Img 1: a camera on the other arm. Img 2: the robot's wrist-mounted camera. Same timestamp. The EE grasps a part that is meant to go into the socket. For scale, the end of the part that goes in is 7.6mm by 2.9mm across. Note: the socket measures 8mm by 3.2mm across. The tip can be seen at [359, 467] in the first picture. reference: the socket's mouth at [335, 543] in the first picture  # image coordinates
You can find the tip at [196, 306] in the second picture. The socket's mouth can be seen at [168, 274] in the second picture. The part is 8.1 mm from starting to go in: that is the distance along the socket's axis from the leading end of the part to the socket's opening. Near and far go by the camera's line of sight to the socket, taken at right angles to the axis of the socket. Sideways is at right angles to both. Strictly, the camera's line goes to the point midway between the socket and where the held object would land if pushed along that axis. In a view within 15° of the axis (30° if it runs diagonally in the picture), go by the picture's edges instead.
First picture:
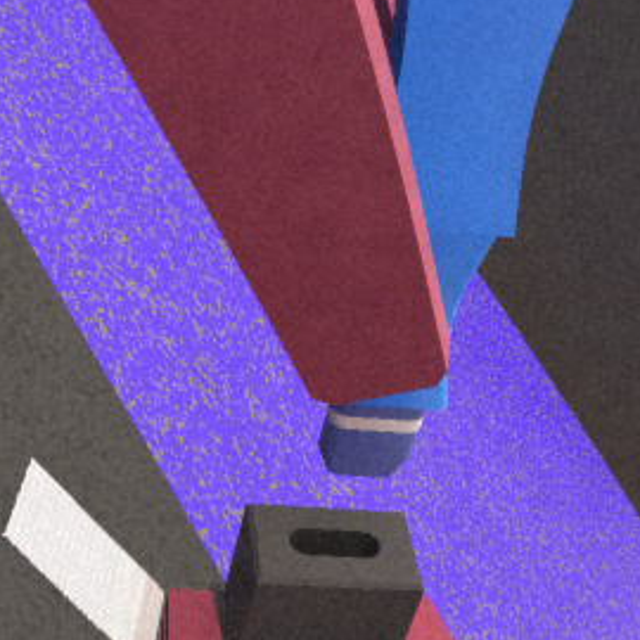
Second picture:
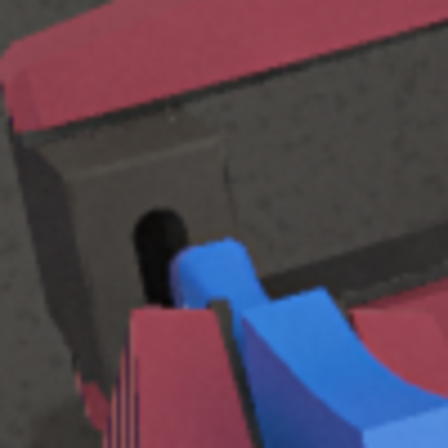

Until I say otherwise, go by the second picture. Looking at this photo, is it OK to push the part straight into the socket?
Yes. It's lined up and straight, so slide it straight in.

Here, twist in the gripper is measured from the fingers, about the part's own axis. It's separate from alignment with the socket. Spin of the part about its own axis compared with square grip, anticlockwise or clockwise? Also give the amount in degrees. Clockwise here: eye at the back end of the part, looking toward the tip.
16 degrees anticlockwise

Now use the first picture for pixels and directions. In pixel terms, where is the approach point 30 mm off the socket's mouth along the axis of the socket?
[425, 229]

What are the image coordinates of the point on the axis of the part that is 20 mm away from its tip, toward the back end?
[420, 250]

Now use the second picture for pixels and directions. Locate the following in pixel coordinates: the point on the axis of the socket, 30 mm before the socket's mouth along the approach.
[303, 416]

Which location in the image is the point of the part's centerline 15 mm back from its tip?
[263, 377]

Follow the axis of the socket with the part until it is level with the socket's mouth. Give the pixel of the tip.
[165, 273]

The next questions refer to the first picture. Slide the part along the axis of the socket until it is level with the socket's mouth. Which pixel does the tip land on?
[335, 542]
